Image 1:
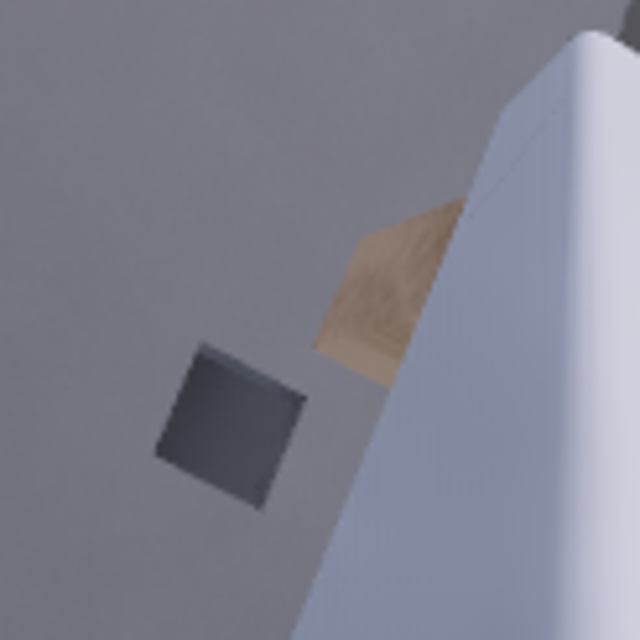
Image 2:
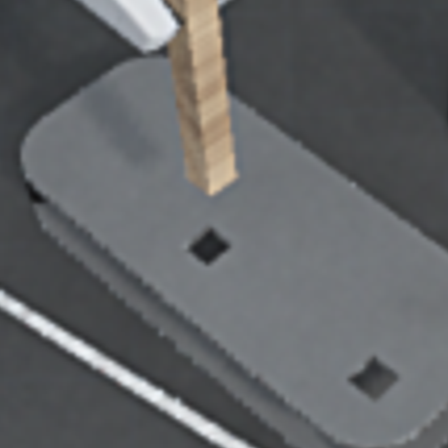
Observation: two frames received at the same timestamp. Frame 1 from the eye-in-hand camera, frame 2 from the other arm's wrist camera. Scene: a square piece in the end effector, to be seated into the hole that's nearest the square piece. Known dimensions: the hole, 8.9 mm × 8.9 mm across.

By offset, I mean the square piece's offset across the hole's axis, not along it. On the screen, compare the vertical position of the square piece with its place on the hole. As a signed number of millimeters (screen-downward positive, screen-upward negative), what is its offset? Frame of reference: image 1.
-2.8 mm
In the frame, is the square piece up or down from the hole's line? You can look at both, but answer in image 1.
It's up from the line in the frame.
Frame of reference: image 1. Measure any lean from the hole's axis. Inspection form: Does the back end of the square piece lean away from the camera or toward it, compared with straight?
The back end leans 8° toward the camera.
